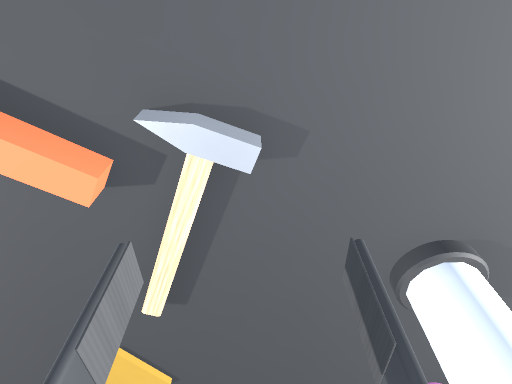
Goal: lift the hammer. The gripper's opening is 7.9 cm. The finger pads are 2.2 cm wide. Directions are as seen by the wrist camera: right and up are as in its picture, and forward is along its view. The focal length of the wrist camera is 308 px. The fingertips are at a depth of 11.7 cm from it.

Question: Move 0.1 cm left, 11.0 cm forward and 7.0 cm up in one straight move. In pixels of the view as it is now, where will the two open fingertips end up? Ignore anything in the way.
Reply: (193, 132) and (300, 130)

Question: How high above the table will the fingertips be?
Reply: 1.1 cm

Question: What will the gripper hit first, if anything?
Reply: The hammer

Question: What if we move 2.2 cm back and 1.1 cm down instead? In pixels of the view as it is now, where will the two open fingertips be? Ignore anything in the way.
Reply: (110, 314) and (366, 310)

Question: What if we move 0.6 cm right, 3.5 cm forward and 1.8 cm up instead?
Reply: (177, 210) and (337, 207)

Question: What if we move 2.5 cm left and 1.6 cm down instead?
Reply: (70, 305) and (278, 301)

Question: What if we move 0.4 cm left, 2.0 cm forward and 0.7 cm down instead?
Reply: (146, 267) and (323, 264)

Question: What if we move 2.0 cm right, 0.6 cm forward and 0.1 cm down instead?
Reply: (194, 262) and (393, 258)

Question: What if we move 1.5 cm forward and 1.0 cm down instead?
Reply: (150, 278) and (334, 274)

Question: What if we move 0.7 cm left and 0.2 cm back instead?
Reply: (117, 263) and (329, 259)

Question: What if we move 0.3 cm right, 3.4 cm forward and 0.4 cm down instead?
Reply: (170, 254) and (331, 251)
